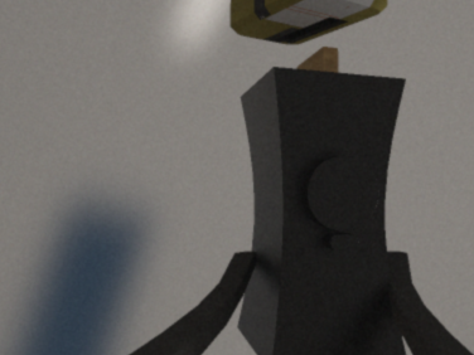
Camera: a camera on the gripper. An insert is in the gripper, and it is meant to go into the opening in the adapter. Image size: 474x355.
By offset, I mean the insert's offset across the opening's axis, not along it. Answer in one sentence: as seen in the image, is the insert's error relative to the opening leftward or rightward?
Its error is rightward.

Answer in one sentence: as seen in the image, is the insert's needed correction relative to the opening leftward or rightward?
Its needed correction is leftward.

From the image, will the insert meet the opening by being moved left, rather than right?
Yes
